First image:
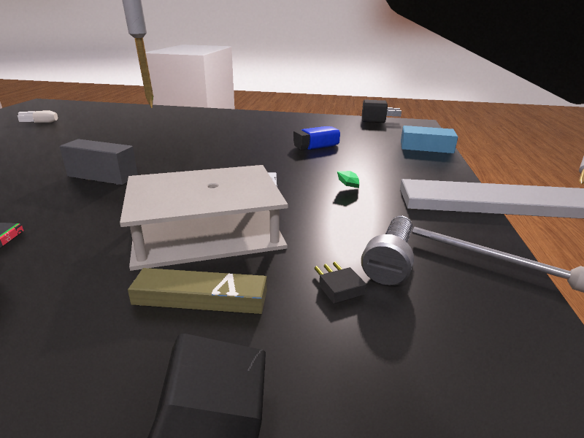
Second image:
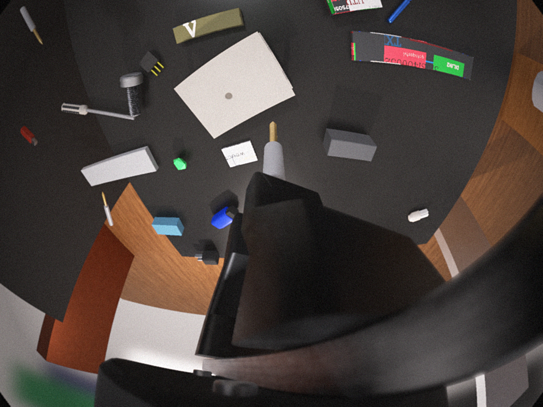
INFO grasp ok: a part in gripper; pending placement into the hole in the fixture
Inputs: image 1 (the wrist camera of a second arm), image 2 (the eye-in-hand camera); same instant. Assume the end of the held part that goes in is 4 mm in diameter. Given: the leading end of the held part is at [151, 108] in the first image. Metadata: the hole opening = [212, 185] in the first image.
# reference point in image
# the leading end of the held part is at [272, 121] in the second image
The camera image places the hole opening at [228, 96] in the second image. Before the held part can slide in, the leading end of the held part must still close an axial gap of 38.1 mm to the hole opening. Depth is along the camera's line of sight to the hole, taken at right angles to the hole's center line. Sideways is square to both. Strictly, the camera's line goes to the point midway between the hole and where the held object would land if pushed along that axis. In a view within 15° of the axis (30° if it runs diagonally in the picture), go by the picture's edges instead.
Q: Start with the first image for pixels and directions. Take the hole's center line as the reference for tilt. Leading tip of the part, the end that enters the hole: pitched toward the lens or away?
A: Away
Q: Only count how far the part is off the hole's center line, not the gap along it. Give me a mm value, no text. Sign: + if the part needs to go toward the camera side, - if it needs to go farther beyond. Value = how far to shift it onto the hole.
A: 23.1
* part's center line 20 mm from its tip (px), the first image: [144, 68]
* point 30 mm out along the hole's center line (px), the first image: [208, 131]
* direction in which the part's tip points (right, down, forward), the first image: [0.01, 0.86, 0.50]
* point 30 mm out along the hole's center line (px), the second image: [219, 108]
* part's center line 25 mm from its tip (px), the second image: [273, 138]
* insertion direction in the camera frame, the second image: [0.02, -0.72, 0.70]
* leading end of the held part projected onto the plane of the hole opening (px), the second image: [273, 103]
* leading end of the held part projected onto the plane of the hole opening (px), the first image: [161, 174]
